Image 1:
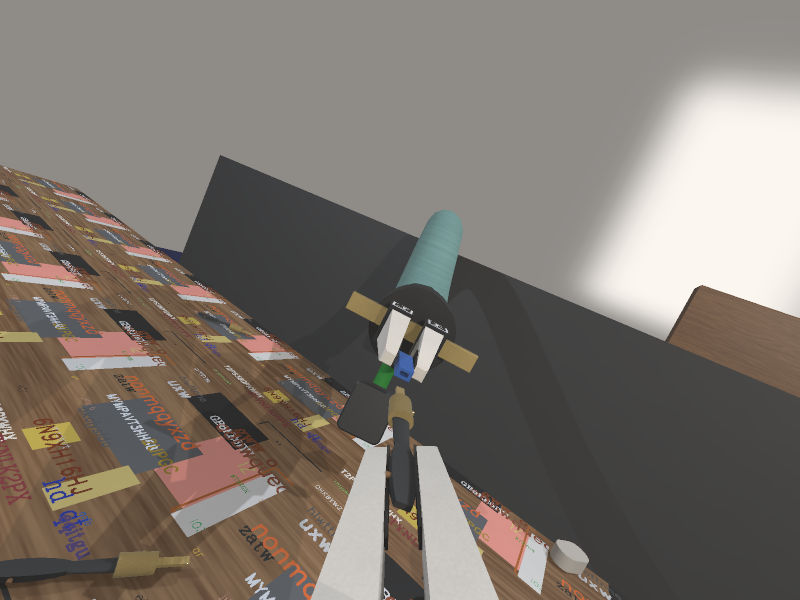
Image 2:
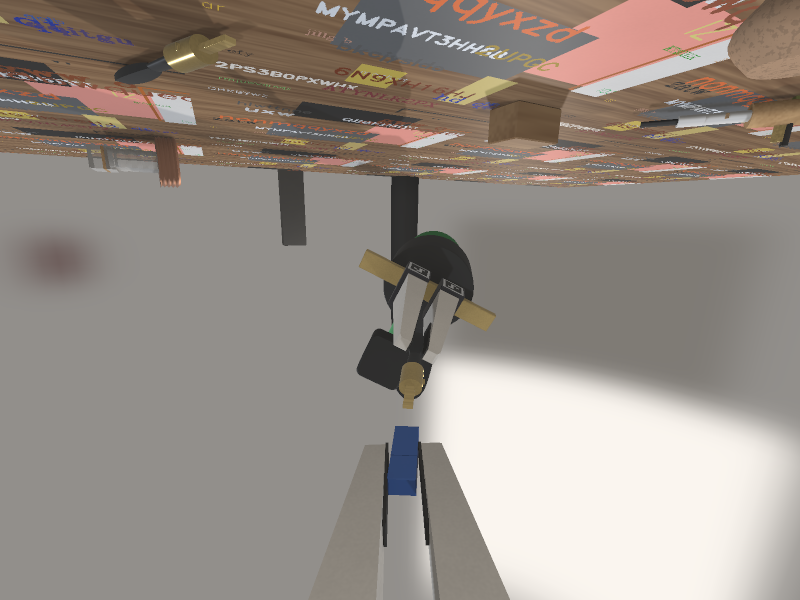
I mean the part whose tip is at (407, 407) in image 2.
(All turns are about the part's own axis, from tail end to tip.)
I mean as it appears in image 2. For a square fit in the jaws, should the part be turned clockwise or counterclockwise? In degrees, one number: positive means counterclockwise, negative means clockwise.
-24

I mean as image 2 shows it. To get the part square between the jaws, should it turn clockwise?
yes

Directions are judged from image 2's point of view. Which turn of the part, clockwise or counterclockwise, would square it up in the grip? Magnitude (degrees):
clockwise, 24°
